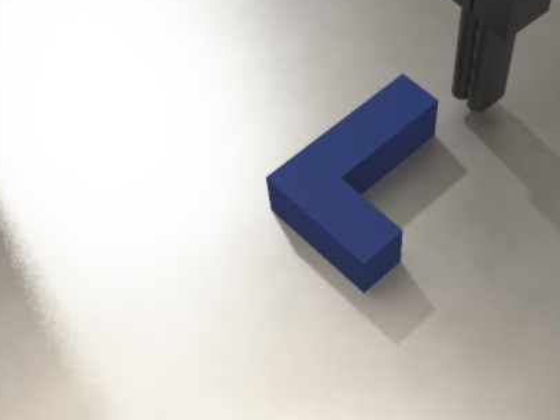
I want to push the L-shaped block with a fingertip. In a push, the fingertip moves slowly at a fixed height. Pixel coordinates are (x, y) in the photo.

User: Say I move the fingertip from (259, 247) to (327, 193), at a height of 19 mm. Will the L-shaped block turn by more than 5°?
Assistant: No.
